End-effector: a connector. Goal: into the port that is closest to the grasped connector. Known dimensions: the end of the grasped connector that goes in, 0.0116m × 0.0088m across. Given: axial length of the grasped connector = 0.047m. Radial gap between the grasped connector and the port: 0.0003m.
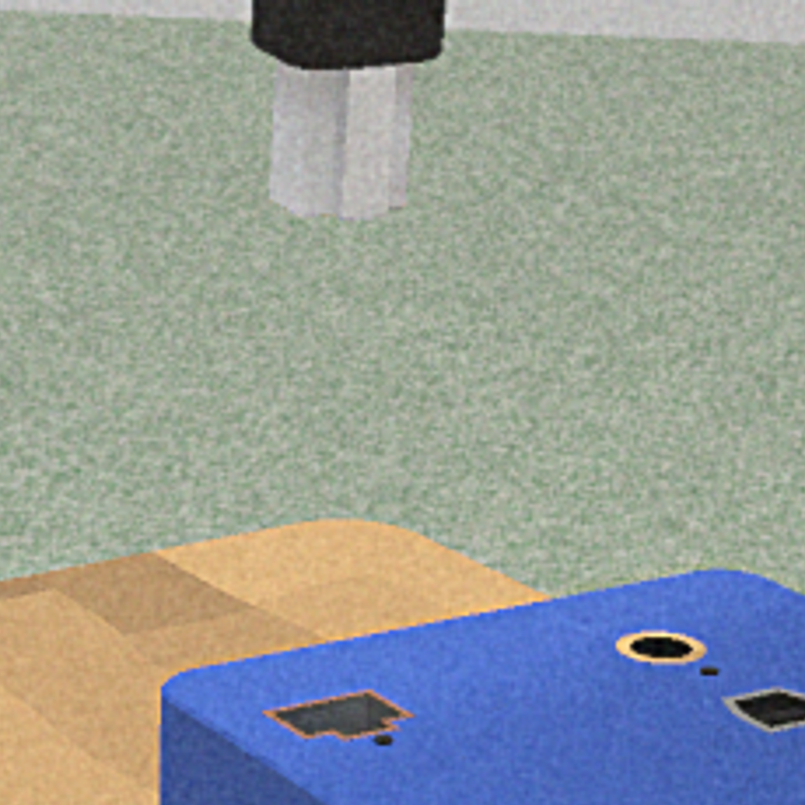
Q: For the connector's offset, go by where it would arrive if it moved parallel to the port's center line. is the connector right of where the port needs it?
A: no
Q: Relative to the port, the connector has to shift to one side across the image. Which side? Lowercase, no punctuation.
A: right
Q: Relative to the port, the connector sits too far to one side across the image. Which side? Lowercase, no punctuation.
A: left
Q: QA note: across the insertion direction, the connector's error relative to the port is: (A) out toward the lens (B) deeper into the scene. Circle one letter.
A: A
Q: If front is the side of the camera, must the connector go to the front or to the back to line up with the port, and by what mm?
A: To the back, 3.3 mm.
